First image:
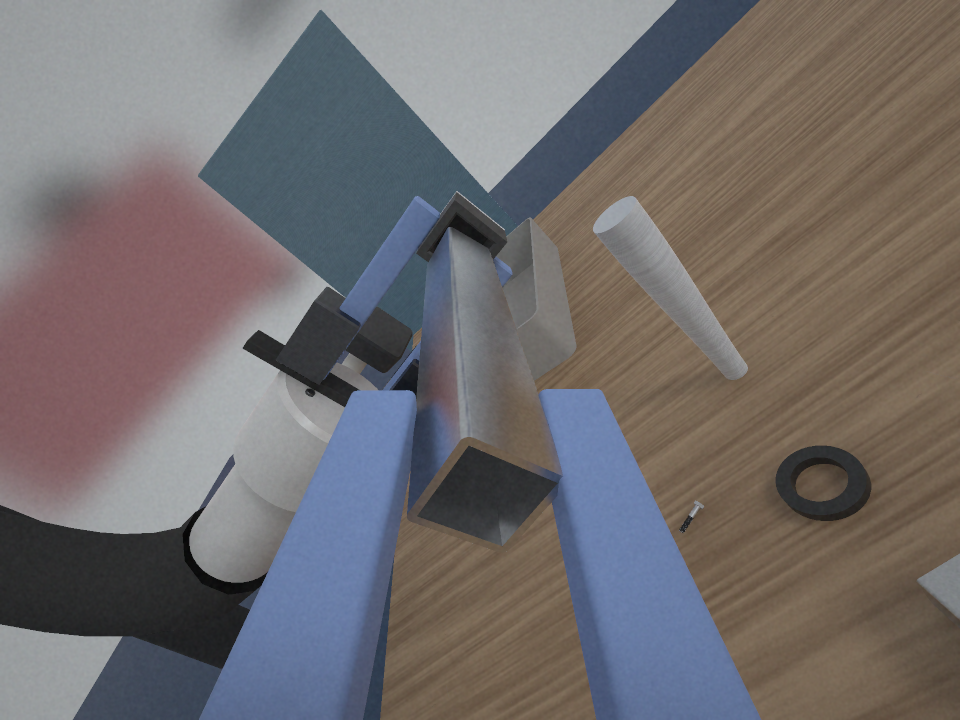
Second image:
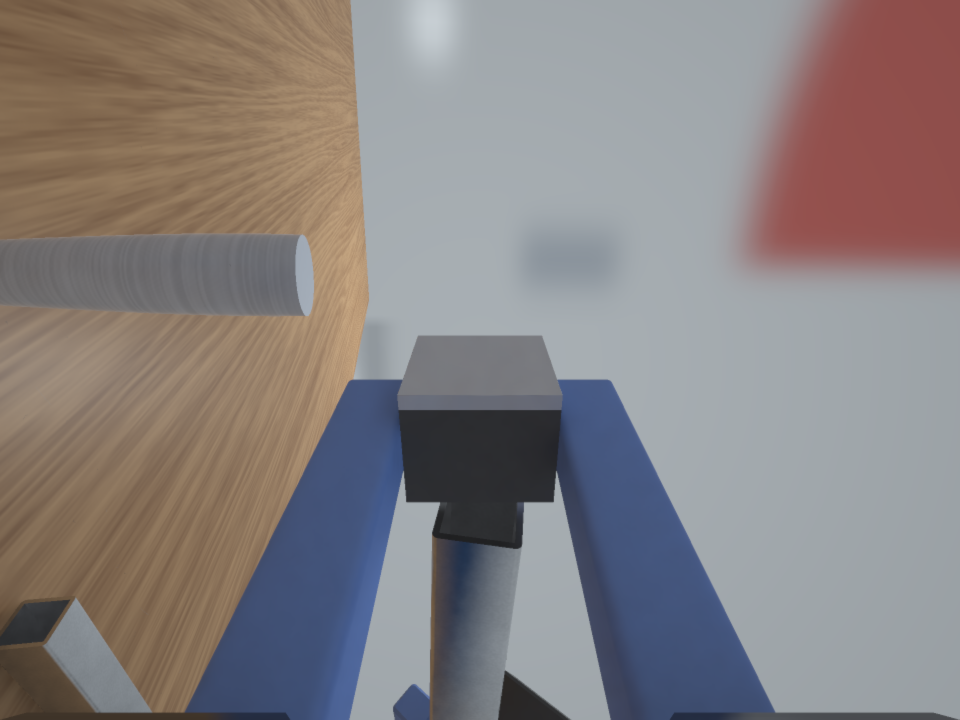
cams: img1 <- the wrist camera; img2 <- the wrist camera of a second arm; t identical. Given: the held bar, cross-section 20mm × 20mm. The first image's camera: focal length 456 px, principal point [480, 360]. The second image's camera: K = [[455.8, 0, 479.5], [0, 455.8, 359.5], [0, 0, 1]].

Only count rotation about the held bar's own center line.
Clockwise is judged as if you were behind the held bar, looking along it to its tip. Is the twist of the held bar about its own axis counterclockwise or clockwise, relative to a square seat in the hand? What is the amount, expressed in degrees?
Clockwise, 31°
